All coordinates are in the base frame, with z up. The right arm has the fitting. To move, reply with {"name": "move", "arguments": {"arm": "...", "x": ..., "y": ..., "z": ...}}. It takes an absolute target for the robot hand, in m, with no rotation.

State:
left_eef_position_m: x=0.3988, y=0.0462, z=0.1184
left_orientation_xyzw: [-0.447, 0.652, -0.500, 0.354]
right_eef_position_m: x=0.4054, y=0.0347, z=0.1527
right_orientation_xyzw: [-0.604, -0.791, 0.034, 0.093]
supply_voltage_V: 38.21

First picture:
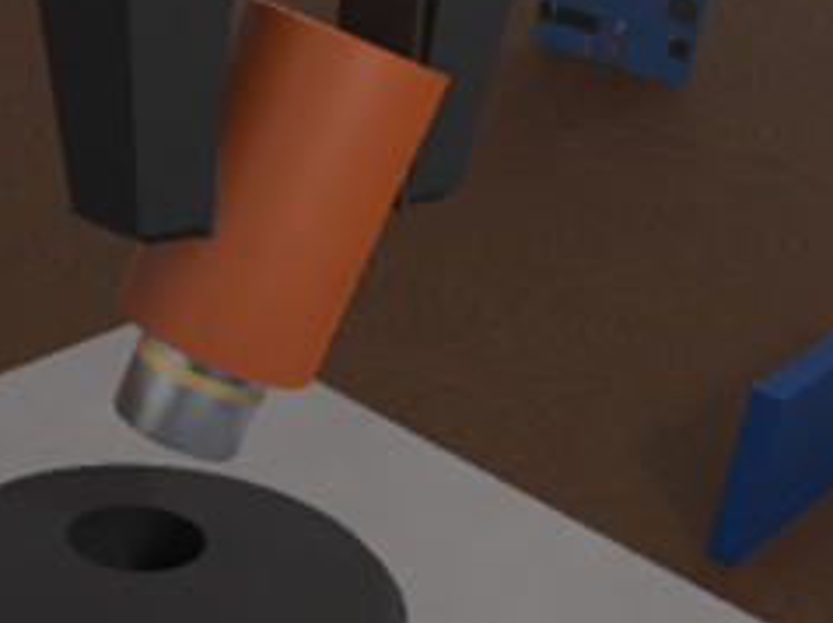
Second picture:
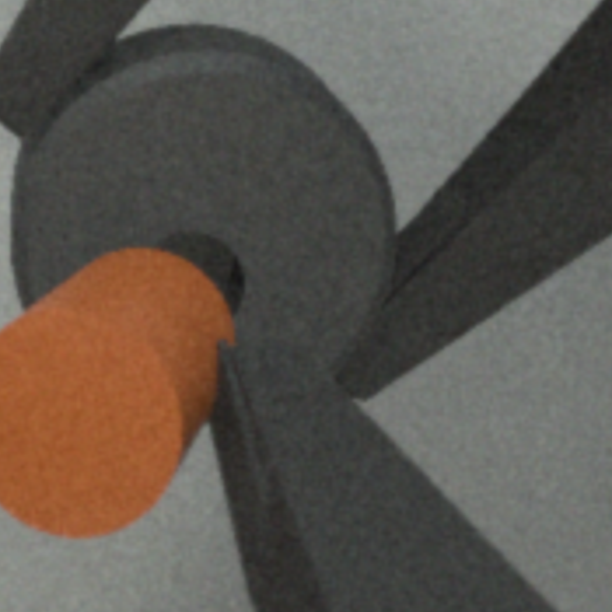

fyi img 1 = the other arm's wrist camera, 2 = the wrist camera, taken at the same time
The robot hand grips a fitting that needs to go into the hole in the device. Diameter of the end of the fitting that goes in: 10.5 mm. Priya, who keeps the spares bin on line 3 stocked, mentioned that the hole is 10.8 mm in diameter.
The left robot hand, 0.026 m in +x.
{"name": "move", "arguments": {"arm": "left", "x": 0.4248, "y": 0.0462, "z": 0.1184}}
